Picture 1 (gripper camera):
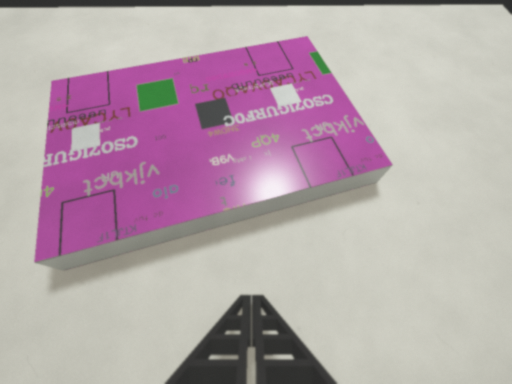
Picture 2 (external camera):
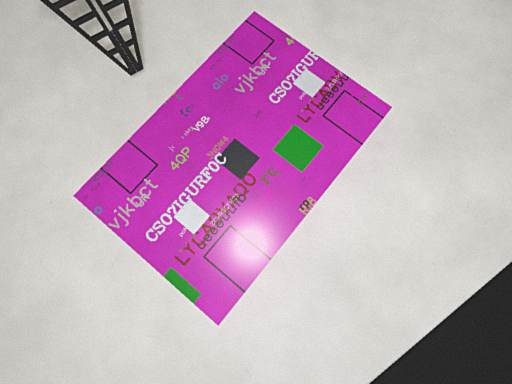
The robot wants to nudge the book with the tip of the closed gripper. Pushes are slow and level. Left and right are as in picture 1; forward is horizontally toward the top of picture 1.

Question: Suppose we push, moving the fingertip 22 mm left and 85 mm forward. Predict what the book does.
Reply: It slides along with almost no turn.

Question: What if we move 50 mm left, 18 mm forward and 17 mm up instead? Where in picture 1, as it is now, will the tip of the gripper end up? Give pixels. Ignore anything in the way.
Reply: [151, 255]
